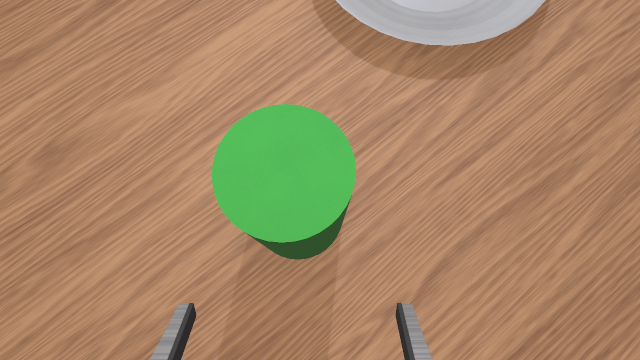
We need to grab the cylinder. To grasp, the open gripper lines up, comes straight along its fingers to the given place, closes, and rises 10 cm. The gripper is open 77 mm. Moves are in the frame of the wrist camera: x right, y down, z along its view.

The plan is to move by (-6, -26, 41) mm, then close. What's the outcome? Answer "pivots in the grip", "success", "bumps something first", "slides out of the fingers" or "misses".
slides out of the fingers

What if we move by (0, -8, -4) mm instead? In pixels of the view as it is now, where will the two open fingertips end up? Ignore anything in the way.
(192, 292) and (398, 291)

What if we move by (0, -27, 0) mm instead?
(195, 237) and (396, 237)

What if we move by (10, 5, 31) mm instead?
(238, 296) and (403, 296)

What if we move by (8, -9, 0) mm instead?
(215, 284) and (416, 284)

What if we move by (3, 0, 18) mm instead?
(215, 294) and (394, 294)

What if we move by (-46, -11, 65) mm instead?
(151, 249) and (289, 249)

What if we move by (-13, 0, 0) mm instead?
(161, 307) and (362, 307)
